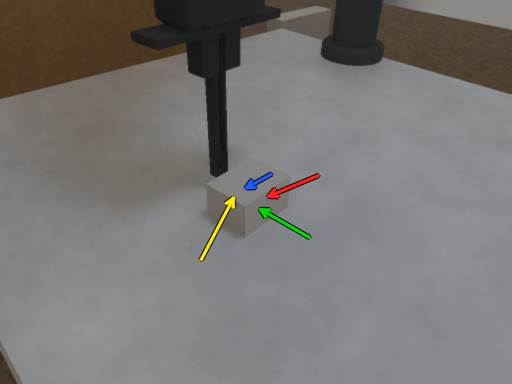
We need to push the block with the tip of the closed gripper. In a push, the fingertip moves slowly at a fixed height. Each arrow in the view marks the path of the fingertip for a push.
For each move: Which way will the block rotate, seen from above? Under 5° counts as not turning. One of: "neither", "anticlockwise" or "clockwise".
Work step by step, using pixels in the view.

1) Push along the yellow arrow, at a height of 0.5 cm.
Center of mass: [248, 195]
Path: [201, 259] to [233, 198]
Looking along the push, its line passes 1.4 cm left of the center of mass.
Pushing on the left turns it clockwise.
Answer: clockwise
